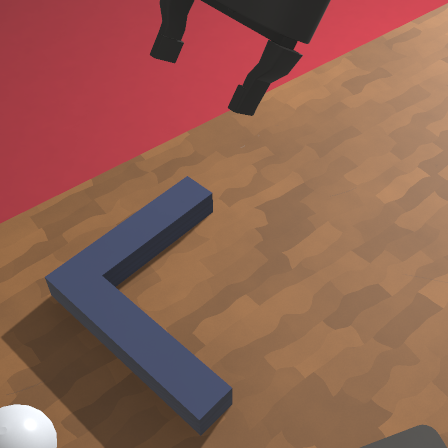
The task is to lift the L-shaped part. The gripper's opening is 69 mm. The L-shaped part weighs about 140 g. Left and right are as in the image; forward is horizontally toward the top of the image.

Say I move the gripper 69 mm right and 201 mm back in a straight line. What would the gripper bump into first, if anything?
Nothing
